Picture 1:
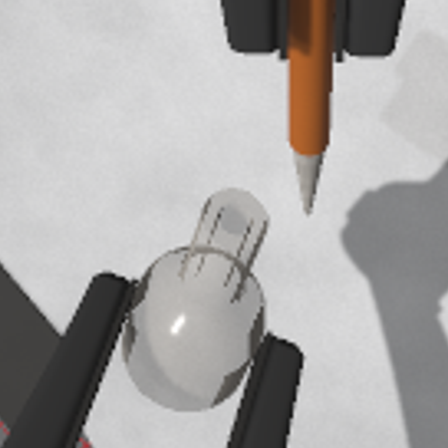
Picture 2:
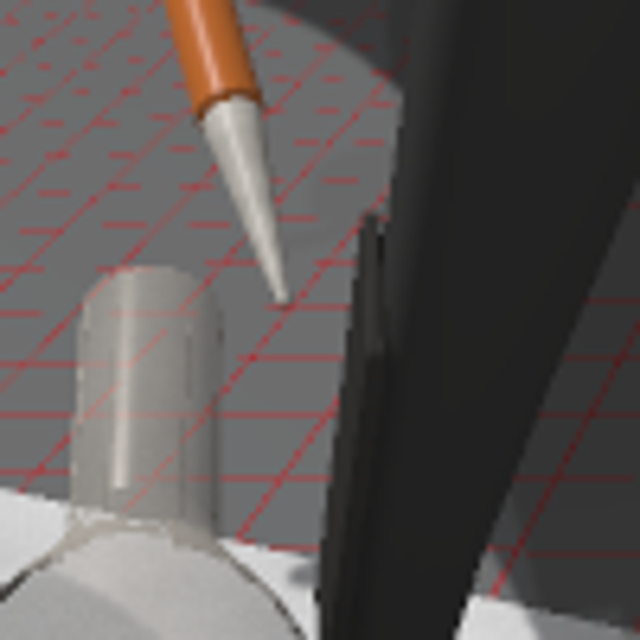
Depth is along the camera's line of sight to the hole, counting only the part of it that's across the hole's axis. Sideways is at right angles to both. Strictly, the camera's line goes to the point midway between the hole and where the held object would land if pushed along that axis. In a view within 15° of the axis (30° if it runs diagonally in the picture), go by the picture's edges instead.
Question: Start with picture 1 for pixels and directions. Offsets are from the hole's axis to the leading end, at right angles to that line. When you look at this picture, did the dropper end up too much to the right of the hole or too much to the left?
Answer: right

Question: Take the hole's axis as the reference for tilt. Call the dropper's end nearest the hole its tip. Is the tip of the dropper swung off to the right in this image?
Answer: Yes.

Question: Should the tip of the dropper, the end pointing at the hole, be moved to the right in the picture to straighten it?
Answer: No
